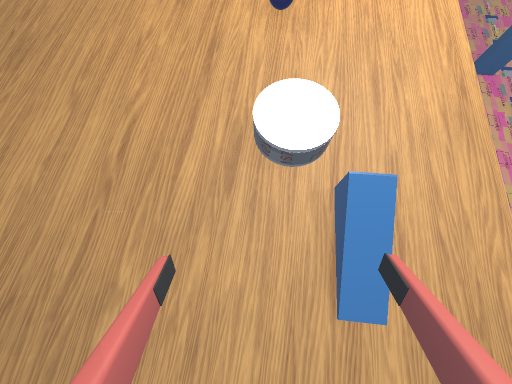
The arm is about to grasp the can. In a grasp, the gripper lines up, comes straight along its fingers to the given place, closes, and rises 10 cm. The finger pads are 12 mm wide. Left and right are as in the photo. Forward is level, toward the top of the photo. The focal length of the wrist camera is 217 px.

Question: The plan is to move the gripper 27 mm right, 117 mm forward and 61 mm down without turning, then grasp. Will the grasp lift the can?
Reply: No.

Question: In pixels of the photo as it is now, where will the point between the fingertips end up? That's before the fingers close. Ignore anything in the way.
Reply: (297, 130)

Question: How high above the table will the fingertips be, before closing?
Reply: 39 mm
